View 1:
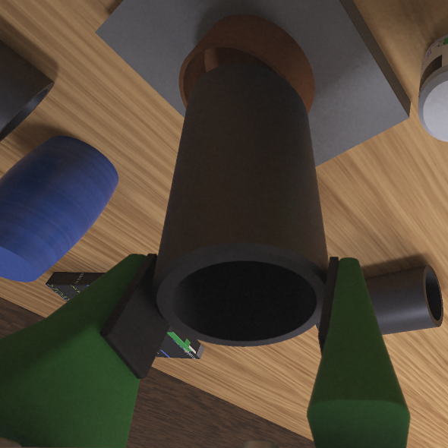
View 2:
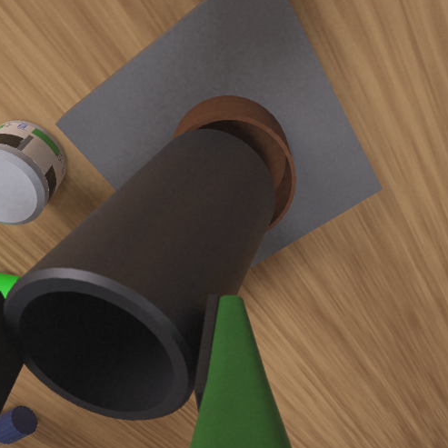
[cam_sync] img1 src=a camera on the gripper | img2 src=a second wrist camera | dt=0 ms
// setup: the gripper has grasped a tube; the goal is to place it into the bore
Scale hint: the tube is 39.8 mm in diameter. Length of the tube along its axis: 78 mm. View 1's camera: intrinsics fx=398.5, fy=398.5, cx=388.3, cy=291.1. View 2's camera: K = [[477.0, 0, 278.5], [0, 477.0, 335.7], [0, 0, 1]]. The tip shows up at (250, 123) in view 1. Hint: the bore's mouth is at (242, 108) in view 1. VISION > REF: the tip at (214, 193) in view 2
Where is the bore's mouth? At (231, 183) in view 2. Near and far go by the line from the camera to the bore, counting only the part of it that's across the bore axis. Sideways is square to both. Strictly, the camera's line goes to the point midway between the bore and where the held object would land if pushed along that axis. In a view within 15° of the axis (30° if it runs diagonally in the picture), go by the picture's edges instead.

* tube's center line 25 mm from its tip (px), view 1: (250, 167)
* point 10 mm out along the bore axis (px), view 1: (233, 123)
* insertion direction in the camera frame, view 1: [0.09, -0.80, 0.59]
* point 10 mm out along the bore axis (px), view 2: (232, 196)
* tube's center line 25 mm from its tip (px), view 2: (188, 230)
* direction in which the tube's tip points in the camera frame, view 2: [0.20, -0.64, 0.75]
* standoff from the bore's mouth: 9 mm
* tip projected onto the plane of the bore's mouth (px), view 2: (214, 182)
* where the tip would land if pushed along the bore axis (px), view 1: (257, 110)

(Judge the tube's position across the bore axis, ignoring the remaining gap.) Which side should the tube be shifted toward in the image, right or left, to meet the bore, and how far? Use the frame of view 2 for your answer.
Right, 6 mm

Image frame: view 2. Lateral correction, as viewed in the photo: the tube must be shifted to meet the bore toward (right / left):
Right

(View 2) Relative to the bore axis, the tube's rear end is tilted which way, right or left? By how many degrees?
16° left

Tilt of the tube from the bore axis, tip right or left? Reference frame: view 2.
right

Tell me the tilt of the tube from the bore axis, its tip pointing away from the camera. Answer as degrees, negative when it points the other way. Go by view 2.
-1

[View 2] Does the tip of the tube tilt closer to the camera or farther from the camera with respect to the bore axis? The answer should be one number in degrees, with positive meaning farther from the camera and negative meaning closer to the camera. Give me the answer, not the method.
-1
